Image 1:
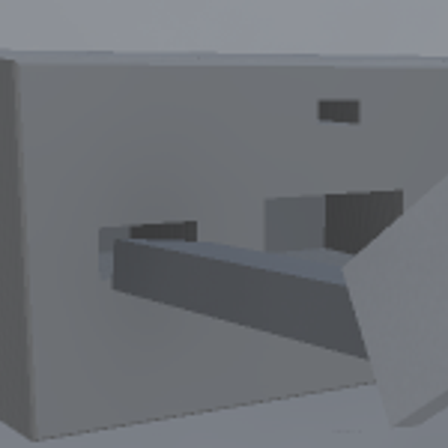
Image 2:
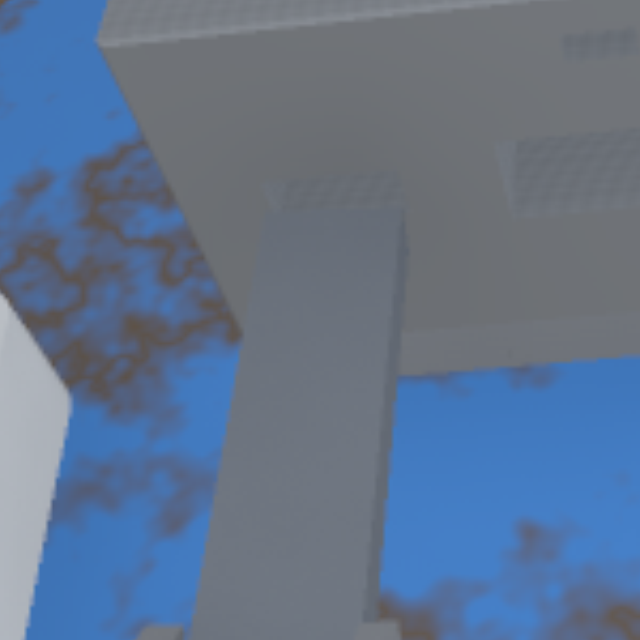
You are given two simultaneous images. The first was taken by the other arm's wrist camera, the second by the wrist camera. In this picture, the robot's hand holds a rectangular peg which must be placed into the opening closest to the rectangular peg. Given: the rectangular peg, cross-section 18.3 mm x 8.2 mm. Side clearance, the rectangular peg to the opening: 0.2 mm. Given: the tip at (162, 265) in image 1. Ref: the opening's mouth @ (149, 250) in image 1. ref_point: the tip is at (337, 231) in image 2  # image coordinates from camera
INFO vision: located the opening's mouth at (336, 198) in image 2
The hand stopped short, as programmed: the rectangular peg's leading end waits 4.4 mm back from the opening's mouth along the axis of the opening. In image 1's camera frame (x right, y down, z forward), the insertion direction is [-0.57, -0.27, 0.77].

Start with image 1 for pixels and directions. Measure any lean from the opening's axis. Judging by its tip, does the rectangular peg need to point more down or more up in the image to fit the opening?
up
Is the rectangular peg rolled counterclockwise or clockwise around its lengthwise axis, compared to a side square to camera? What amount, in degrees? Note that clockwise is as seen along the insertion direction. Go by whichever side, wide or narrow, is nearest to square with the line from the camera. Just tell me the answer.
Counterclockwise, 10°
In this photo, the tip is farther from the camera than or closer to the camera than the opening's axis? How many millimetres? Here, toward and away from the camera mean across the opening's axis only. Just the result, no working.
Farther, 0.7 mm
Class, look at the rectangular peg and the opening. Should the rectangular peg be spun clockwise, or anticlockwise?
anticlockwise
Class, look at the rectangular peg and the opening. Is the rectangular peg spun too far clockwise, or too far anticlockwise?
clockwise
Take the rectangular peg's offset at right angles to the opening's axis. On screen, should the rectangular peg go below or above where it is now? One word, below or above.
above
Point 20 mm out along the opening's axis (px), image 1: (211, 268)
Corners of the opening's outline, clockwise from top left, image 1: (97, 227), (197, 220), (197, 271), (99, 280)
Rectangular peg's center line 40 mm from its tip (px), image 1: (305, 297)
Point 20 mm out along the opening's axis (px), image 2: (321, 311)
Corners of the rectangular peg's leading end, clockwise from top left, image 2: (264, 211), (401, 207), (408, 250), (275, 254)
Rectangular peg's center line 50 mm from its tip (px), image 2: (296, 542)
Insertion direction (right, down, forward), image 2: [-0.01, -0.78, 0.62]
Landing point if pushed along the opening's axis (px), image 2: (340, 207)
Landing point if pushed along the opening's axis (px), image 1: (150, 261)
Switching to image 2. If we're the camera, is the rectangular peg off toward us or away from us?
away from us
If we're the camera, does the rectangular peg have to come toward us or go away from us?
toward us
